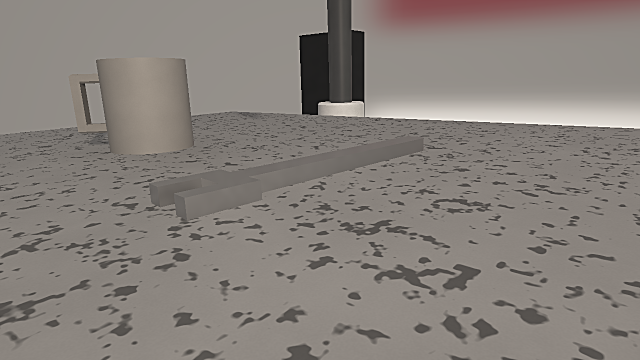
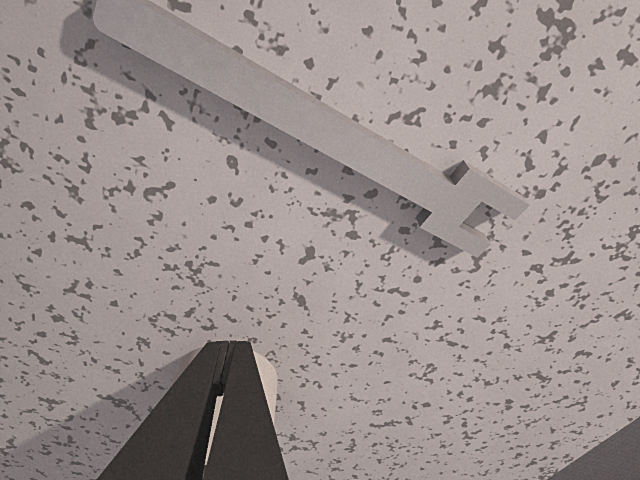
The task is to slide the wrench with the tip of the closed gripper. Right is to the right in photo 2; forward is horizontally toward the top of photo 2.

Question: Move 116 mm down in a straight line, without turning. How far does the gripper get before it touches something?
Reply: All the way
